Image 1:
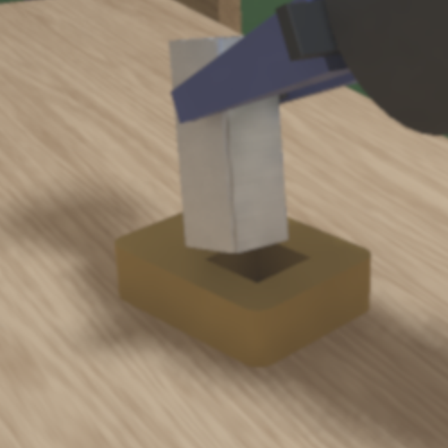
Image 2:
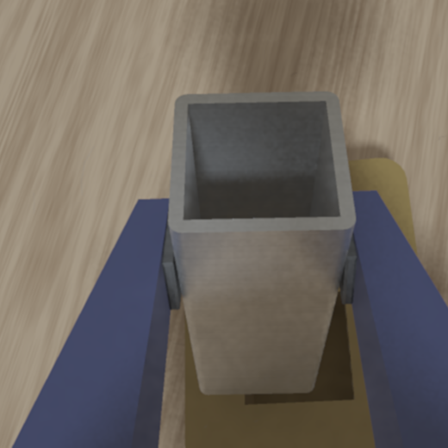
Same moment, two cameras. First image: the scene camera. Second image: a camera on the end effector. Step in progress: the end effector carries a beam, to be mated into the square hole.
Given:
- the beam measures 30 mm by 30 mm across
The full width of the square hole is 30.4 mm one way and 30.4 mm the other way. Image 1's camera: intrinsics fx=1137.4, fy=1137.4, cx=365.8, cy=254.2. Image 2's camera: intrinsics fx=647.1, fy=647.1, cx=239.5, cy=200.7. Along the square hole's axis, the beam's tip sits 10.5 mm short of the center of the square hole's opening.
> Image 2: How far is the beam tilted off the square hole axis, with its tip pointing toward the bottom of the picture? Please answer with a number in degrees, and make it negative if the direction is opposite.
13

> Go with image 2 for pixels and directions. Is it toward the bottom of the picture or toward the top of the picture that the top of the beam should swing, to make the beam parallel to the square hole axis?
down

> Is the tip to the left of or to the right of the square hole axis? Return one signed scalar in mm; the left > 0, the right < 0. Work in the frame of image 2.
10.2

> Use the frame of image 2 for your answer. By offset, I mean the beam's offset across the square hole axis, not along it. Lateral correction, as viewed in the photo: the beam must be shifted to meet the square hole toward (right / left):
Right

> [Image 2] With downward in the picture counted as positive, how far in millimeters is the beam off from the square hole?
-0.6 mm

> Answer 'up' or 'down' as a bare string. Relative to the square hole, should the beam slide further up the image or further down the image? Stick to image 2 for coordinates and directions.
down

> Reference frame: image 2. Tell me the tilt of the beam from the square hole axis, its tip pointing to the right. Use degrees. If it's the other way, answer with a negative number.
-8

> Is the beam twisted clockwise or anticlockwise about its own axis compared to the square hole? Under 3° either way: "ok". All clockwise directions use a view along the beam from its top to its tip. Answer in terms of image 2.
ok

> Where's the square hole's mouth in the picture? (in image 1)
(257, 258)

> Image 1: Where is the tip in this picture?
(237, 242)

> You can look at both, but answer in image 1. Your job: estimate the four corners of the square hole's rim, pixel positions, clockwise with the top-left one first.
(204, 259), (258, 235), (310, 257), (257, 283)

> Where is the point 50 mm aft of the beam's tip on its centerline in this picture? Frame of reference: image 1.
(227, 116)

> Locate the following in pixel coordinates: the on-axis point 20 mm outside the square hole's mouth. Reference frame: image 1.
(256, 213)

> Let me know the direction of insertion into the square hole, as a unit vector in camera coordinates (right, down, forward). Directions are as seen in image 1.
[-0.02, 0.89, 0.45]

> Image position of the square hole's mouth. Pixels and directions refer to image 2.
(295, 346)

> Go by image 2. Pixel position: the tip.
(255, 339)

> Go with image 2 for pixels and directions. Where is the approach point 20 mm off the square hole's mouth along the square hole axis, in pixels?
(289, 334)

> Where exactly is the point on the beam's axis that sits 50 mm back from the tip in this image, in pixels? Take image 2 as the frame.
(257, 245)

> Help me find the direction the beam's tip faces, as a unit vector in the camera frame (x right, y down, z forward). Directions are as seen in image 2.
[0.01, 0.57, 0.82]

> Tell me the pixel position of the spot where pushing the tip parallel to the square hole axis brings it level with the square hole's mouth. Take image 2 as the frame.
(260, 345)

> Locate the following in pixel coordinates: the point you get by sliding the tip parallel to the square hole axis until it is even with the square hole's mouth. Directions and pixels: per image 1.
(238, 266)

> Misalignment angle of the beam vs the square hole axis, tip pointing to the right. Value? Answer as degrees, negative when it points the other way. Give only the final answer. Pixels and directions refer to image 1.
2

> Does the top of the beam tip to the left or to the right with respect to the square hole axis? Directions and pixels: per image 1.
left

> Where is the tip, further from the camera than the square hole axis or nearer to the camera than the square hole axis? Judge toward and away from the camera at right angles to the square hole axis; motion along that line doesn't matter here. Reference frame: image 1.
nearer

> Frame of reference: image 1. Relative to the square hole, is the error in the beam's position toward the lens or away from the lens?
Toward the lens
